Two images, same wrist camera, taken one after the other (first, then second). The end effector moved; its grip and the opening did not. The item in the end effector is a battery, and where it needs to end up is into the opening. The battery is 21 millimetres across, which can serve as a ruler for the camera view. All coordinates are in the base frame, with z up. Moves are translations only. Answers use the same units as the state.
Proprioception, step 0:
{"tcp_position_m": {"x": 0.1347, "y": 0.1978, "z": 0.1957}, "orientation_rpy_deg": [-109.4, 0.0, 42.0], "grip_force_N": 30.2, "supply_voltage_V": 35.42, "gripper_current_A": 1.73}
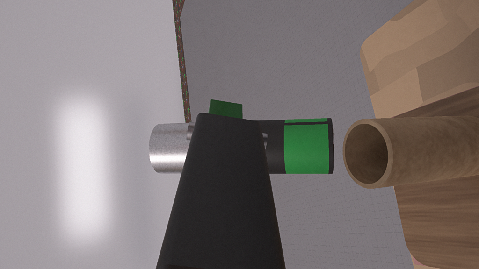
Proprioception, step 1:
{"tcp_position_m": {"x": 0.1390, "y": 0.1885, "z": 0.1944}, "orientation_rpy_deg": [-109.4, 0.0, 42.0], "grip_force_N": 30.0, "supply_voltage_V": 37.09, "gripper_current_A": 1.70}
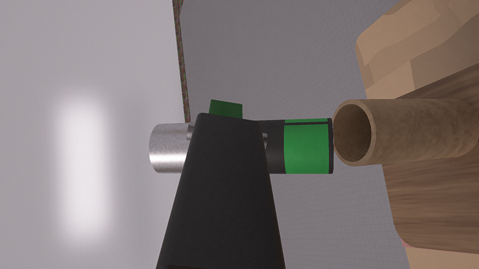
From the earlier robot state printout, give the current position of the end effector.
{"x": 0.1390, "y": 0.1885, "z": 0.1944}
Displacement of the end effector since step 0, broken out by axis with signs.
{"x": 0.0043, "y": -0.0093, "z": -0.0013}
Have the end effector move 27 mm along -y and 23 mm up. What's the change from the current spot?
{"x": 0.0000, "y": -0.0270, "z": 0.0230}
